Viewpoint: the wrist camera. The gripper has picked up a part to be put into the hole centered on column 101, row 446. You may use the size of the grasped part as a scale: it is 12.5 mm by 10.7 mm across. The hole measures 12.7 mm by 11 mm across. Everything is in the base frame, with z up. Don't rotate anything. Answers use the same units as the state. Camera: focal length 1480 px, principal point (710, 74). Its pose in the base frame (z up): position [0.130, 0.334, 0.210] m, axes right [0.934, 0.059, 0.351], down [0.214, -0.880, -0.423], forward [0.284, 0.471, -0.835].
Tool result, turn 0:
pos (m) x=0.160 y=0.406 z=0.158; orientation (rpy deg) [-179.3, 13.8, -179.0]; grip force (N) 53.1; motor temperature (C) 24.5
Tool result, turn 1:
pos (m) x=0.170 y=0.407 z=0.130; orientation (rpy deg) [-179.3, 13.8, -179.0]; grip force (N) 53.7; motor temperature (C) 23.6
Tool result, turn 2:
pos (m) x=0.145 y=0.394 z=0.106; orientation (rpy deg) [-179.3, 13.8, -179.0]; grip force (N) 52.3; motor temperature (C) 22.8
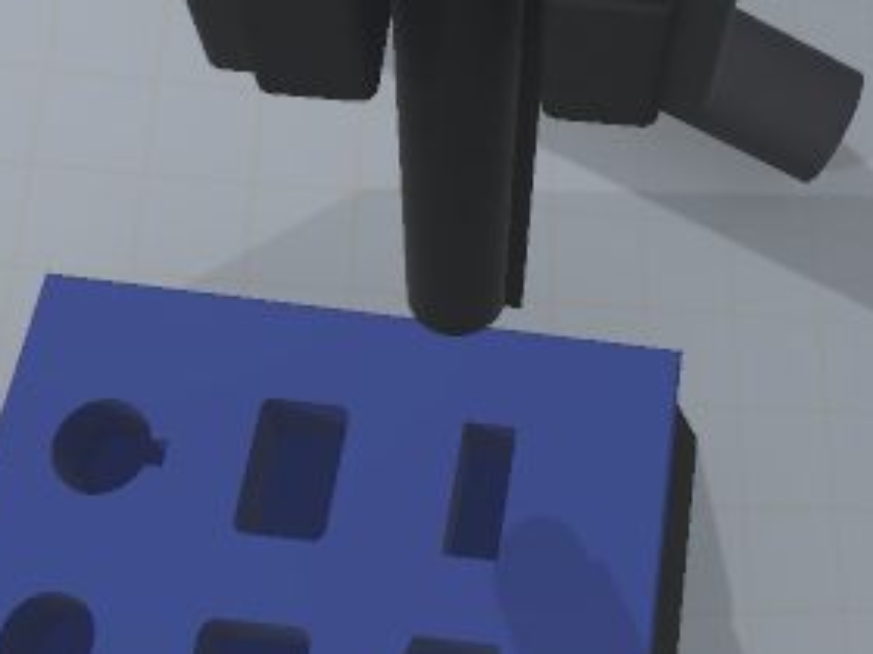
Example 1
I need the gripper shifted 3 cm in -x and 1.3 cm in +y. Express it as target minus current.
x=-0.030 y=0.013 z=0.000
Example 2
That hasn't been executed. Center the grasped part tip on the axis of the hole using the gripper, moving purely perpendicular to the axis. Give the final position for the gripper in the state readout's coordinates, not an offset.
x=0.107 y=0.379 z=0.097
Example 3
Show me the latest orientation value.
[-179.3, 13.8, -179.0]
